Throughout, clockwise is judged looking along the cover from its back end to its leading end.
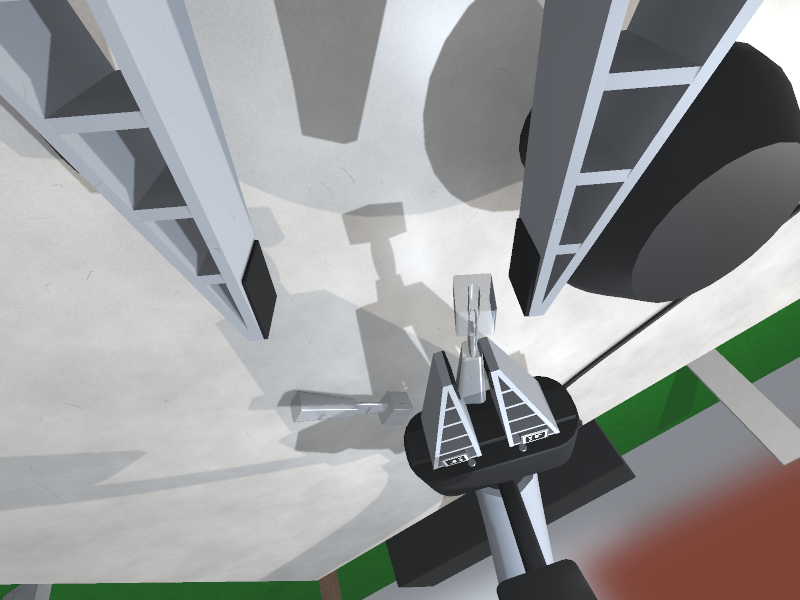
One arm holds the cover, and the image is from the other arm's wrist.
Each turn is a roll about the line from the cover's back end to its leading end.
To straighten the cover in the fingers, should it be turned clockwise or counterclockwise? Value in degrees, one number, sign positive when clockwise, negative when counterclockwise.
11
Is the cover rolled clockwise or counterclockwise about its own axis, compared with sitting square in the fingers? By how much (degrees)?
11 degrees counterclockwise
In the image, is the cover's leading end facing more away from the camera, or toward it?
toward
